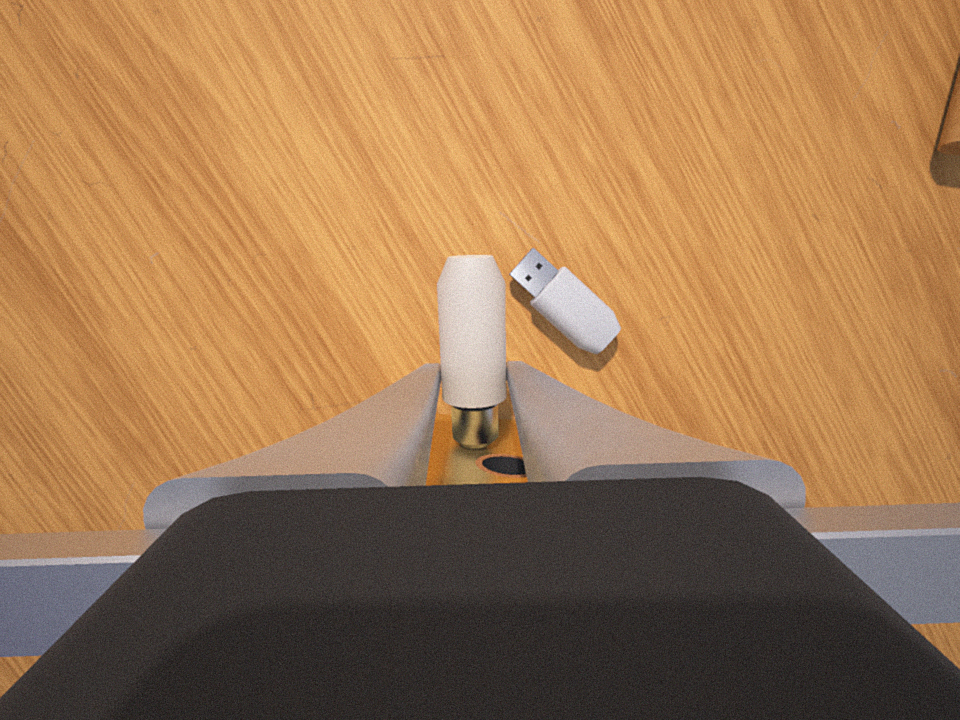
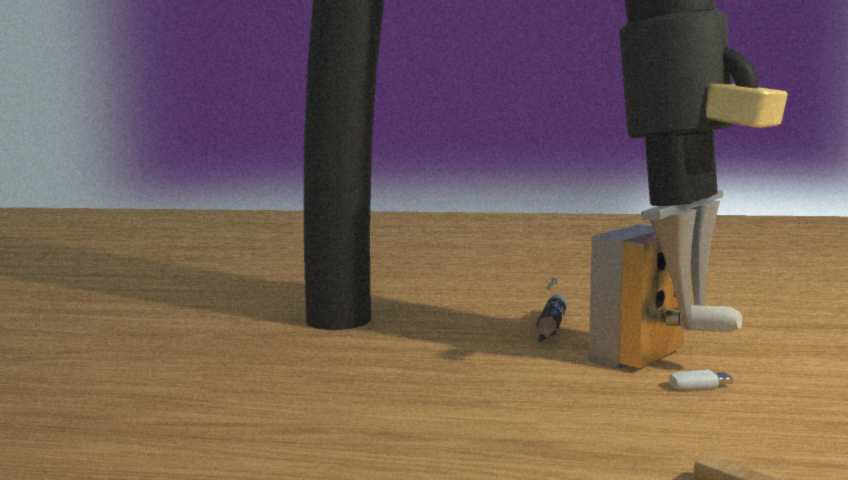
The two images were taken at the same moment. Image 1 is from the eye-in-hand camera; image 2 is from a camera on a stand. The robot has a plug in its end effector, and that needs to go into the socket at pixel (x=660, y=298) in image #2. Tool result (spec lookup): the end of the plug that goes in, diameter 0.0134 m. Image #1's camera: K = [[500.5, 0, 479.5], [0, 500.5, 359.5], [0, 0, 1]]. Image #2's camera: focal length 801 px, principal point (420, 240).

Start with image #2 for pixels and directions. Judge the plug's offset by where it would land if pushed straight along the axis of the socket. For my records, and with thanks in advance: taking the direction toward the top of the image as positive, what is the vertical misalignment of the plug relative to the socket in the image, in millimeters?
-12 mm
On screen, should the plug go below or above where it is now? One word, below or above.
above
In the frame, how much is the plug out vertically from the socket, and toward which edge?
12 mm, toward the bottom edge
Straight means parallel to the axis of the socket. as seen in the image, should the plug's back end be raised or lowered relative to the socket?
it should be lowered.
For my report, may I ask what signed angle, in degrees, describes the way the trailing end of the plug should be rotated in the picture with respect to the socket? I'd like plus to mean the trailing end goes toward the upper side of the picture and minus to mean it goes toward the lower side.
-8.5°
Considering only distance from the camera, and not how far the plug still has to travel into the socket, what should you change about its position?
Move it closer to the camera
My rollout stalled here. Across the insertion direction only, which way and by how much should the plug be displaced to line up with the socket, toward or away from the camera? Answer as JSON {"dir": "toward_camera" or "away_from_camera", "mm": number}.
{"dir": "toward_camera", "mm": 13}
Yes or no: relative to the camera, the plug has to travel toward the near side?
Yes
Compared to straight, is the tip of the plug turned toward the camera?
Yes
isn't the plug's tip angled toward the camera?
yes
